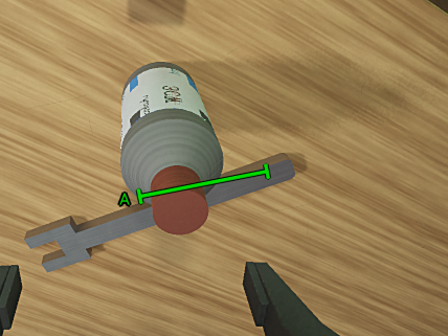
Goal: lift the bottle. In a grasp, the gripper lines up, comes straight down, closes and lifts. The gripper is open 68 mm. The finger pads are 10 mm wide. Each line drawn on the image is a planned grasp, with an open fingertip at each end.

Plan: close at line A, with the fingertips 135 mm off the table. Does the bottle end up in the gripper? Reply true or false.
true
